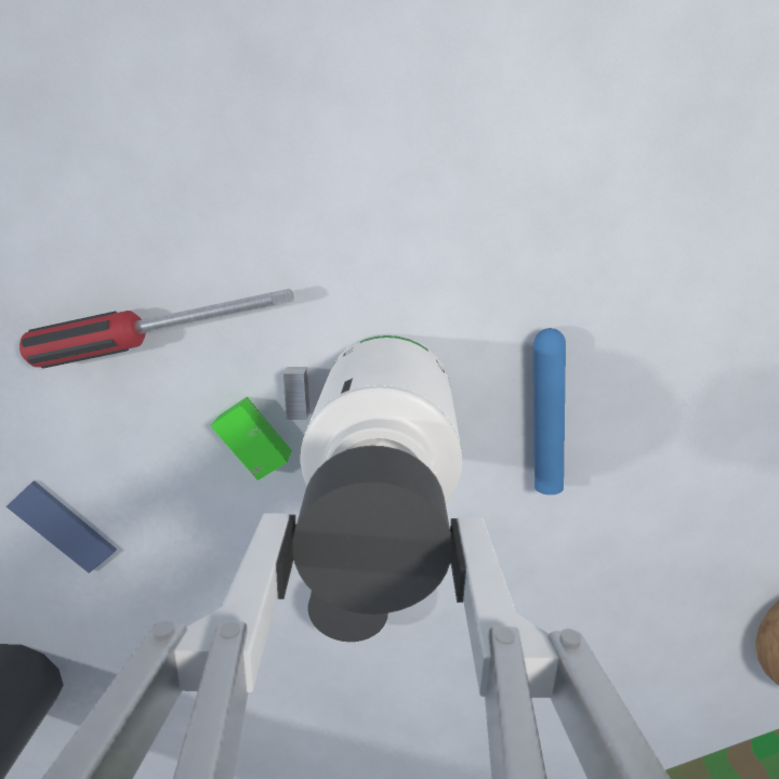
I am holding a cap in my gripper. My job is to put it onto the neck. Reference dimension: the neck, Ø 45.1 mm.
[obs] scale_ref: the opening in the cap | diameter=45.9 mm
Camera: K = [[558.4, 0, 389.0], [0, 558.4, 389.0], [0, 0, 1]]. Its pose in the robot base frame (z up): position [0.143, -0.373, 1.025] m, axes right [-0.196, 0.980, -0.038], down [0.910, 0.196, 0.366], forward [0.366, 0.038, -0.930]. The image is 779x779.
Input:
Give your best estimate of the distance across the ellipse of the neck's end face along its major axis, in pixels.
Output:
108 px

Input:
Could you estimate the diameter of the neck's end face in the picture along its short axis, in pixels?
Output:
94 px

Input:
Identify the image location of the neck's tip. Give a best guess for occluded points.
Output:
(379, 479)

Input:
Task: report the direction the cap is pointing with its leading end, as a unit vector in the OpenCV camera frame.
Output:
[0.00, -0.37, 0.93]

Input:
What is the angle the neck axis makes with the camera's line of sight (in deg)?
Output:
31°

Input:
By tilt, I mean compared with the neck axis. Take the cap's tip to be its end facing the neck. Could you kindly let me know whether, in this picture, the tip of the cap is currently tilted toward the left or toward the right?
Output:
The tip is tilted toward the left.

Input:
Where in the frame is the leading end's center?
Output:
(374, 508)

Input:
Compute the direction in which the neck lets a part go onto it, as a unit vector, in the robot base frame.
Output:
[0.00, 0.00, -1.00]

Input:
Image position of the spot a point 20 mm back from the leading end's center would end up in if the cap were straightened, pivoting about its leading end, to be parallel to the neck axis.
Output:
(370, 544)

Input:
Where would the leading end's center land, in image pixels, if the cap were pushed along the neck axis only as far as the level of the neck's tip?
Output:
(379, 464)

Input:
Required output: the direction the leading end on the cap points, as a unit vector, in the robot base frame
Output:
[0.01, -0.04, -1.00]

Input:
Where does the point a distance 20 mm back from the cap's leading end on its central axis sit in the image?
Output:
(372, 544)

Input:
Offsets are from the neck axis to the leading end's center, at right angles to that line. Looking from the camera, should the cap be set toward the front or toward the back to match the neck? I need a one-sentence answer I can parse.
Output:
It should be set toward the back.

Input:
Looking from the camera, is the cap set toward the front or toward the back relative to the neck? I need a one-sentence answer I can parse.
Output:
It is set toward the front.

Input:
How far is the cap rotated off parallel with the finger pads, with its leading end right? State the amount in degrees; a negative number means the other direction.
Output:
0

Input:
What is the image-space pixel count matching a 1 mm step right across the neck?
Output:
2.5
